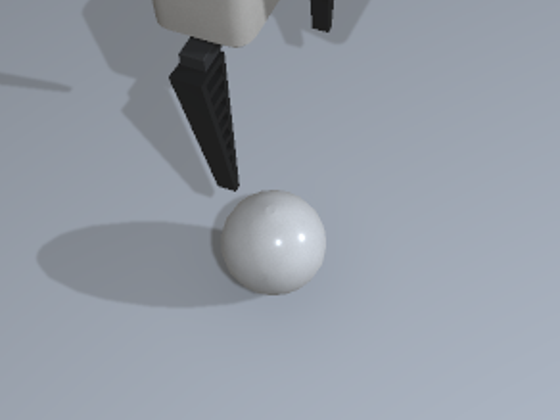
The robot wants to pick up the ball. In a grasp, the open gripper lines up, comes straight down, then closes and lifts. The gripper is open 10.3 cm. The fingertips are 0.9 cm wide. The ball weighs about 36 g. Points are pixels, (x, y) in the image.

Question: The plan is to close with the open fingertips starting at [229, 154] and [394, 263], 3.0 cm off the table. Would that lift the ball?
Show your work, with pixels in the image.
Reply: Way in: clear.
The fingers overlap it by 1.0 cm from their tips.
They only catch its edge, so the first finger pushes it aside.
Answer: No
